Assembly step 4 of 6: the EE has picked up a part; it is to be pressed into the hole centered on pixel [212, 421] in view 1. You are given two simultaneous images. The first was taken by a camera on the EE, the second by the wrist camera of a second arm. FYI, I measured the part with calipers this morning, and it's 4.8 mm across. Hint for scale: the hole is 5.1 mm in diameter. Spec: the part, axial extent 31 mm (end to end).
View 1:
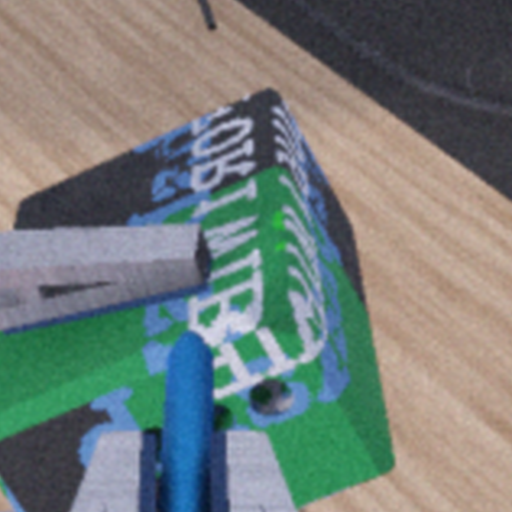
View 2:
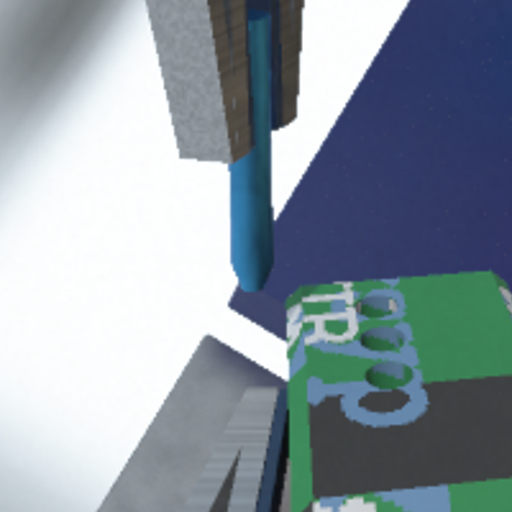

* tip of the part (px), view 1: (191, 340)
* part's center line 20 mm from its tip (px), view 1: (185, 489)
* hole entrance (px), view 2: (382, 338)
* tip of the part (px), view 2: (253, 286)
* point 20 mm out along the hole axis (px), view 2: (378, 165)
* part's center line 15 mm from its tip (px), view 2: (250, 159)
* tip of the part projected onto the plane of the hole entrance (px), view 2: (255, 328)
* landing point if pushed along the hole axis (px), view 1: (191, 310)

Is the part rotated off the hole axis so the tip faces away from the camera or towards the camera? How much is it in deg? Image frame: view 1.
towards, 2°

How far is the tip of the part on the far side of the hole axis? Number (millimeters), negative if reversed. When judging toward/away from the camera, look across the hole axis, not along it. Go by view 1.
-14

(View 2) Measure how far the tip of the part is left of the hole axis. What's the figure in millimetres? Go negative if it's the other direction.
14

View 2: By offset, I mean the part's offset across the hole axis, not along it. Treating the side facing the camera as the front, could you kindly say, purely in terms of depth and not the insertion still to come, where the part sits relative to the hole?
Behind it
